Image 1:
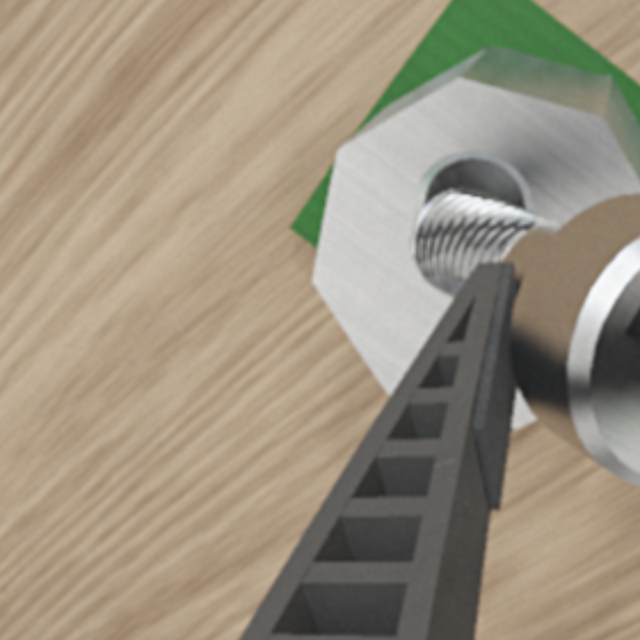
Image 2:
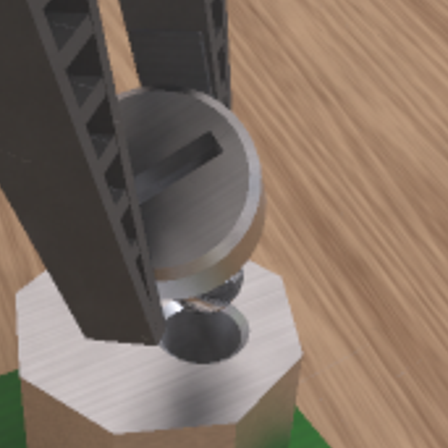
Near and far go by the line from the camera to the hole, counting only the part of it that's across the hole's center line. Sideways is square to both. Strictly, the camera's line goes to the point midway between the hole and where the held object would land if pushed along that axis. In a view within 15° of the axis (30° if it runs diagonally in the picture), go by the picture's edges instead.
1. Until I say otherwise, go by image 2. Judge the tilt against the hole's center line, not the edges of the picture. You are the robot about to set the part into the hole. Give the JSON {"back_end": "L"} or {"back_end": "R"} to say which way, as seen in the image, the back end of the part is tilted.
{"back_end": "L"}
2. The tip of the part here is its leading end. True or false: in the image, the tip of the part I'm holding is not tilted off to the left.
True
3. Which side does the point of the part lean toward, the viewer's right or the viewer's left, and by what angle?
The viewer's right, 7°
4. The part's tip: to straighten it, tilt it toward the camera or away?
Toward, by 34°.
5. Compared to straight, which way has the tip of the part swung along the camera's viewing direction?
Away from the camera
